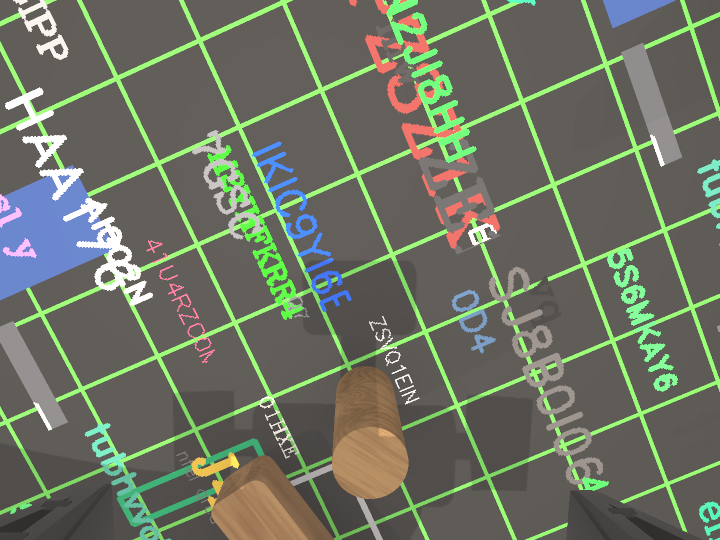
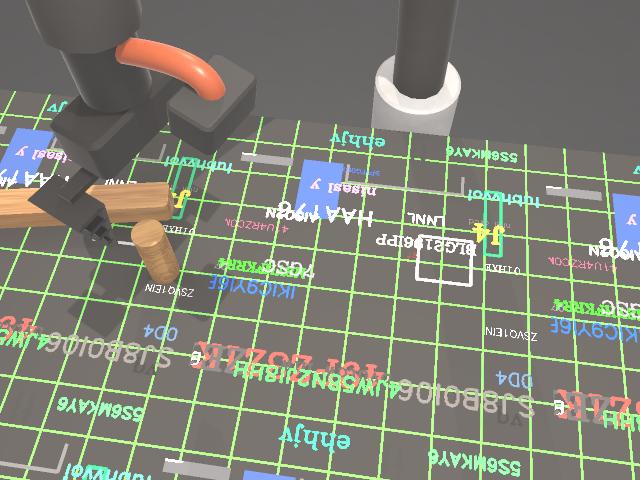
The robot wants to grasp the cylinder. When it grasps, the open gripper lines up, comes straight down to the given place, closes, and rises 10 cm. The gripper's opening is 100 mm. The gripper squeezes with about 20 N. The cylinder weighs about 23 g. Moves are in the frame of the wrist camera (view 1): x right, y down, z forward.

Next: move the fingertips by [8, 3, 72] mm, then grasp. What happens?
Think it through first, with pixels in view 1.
Open fingertips: [227, 438] and [517, 443]
Their height above the table: 70 mm
Way in: clear.
Between the pads: nothing. They close 3 mm short of it.
Answer: The fingers miss it, and close on air.
